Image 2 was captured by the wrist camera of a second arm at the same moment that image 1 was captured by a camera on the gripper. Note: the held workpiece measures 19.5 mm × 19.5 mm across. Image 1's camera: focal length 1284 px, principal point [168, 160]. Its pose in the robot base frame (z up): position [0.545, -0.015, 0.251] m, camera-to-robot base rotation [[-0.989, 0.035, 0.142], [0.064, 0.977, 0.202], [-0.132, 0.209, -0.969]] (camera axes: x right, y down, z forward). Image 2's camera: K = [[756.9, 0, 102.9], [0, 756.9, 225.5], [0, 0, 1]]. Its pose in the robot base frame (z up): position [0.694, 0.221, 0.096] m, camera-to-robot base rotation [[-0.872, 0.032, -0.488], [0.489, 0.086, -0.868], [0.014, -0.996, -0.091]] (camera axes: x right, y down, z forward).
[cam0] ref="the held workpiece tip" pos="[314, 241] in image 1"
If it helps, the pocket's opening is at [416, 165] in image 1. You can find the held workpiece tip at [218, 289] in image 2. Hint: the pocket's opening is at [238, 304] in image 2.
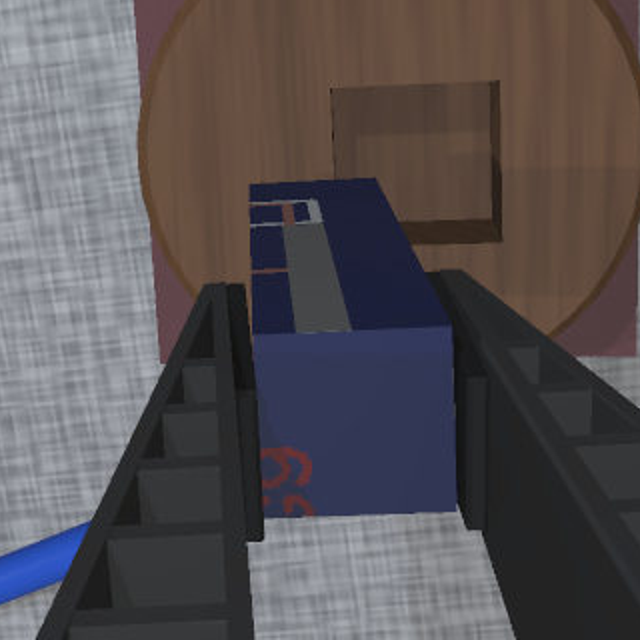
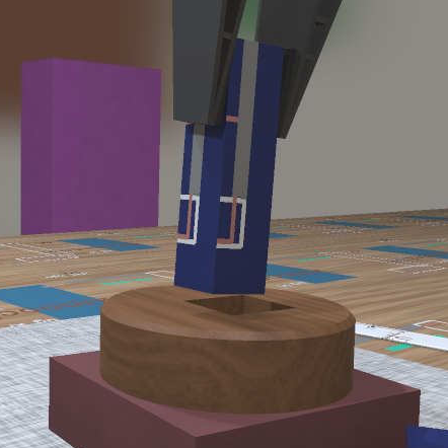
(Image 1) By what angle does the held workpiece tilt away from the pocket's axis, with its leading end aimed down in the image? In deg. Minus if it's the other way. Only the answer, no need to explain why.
2
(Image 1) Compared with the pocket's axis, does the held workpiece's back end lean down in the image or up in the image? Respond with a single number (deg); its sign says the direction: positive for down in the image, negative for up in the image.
-2
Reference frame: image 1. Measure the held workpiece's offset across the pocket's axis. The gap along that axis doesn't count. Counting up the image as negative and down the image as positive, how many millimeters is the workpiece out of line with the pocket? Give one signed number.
+11 mm
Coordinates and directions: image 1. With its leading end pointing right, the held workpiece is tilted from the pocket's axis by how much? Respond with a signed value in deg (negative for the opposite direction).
-4
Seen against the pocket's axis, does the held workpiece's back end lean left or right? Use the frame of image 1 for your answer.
right
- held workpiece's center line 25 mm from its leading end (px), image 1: [324, 287]
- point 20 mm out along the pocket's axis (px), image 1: [424, 195]
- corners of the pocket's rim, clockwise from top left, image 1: [330, 88], [500, 80], [502, 242], [337, 247]
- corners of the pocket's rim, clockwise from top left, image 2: [182, 300], [243, 294], [296, 308], [233, 315]
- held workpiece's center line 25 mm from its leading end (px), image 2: [224, 207]
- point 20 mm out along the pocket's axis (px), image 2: [240, 243]
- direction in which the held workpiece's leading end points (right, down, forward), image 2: [-0.07, 1.00, 0.03]
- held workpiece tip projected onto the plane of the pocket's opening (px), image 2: [217, 314]
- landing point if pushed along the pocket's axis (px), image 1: [315, 229]
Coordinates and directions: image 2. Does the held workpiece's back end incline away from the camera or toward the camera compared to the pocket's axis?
away
